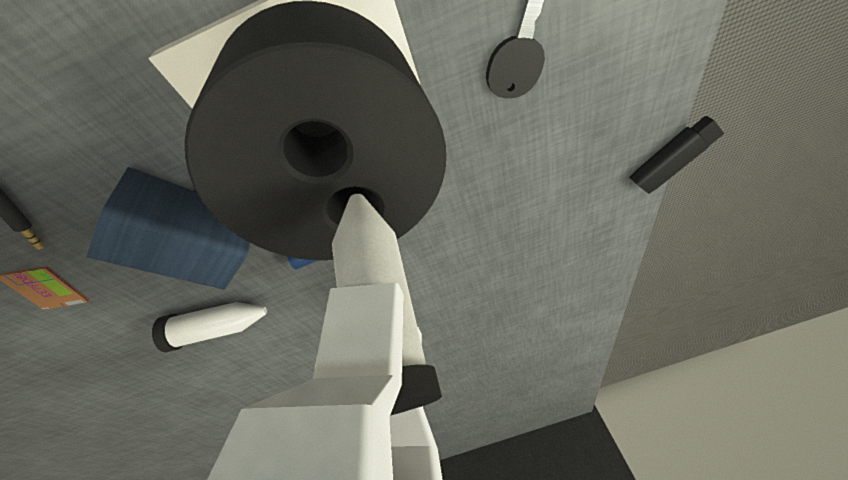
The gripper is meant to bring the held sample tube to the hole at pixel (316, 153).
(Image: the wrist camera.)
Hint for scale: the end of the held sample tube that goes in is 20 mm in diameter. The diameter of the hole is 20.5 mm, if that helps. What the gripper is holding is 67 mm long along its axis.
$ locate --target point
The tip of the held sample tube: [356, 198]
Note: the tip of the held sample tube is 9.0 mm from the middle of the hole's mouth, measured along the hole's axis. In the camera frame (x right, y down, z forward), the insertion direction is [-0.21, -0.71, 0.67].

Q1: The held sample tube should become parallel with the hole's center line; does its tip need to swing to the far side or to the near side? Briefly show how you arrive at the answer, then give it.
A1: Tip at [356, 198]
50 mm back along its center line: [382, 341]
If it were straight, that would be at [377, 327]
The difference has a component of 19.0 px to the far side
At about 2.0 px/mm, that's 19.0 / 2.0 = 9.5 mm
Its back end leans asin(9.5 / 50) = 11° that way, so its tip points to the near side
Final answer: far side
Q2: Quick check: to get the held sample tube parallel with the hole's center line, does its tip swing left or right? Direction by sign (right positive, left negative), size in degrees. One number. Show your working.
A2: Tip at [356, 198]
50 mm back along its center line: [382, 341]
If it were straight, that would be at [377, 327]
The difference has a component of 5.5 px right
At about 3.96 px/mm, that's 5.5 / 3.96 = 1.4 mm
Its back end leans asin(1.4 / 50) = 2° that way, so its tip points left
Final answer: 2
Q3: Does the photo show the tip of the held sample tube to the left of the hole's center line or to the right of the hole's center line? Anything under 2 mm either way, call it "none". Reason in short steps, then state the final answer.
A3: Tip at [356, 198], hole at [316, 153]
Gap along the axis ≈ 9.0 mm
Pushed straight in, it lands at [354, 183]
Its miss has a component of 34.3 px right
Scale that way ≈ 2.99 px/mm
Offset = 34.3 / 2.99 = 11.5 mm
Final answer: right
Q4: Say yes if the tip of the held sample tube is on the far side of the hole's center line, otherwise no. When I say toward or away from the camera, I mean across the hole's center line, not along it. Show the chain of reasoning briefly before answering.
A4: Tip at [356, 198], hole at [316, 153]
Gap along the axis ≈ 9.0 mm
Pushed straight in, it lands at [354, 183]
Its miss has a component of 31.7 px to the far side
Scale that way ≈ 2.51 px/mm
Offset = 31.7 / 2.51 = 12.6 mm
Final answer: yes
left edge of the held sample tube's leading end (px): [349, 199]
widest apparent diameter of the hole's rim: 66 px
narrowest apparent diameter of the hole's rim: 55 px
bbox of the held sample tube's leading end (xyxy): [349, 193, 364, 203]
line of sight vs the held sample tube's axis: 50 degrees
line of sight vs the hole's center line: 31 degrees
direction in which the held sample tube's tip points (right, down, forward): [-0.22, -0.83, 0.52]
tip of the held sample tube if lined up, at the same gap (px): [317, 169]
